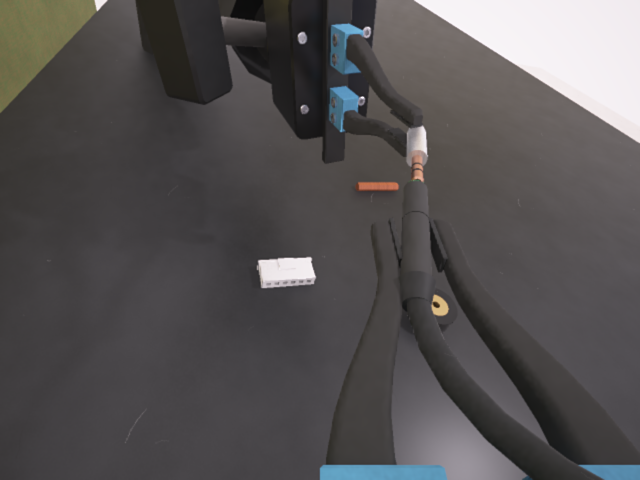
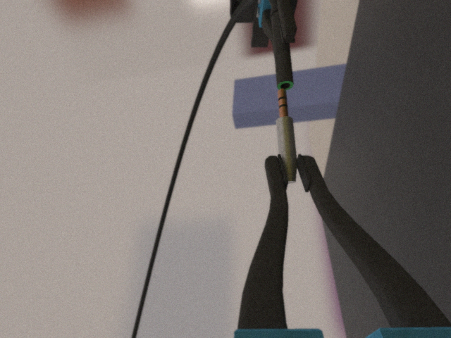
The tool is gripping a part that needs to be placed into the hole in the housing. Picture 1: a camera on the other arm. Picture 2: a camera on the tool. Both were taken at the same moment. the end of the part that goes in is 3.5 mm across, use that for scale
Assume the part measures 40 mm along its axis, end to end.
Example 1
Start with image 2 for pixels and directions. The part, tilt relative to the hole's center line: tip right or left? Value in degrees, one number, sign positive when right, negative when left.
0
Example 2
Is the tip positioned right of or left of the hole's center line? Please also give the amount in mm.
left, 1.5 mm
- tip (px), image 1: (417, 182)
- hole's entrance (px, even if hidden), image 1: (415, 189)
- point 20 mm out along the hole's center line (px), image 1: (414, 156)
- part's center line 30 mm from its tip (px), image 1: (416, 137)
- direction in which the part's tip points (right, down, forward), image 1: [-0.20, 0.67, -0.72]
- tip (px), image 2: (281, 90)
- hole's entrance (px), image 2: (285, 85)
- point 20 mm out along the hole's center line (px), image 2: (289, 129)
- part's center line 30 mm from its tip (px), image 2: (287, 158)
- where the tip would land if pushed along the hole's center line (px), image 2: (281, 86)
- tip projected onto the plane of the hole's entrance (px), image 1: (417, 185)
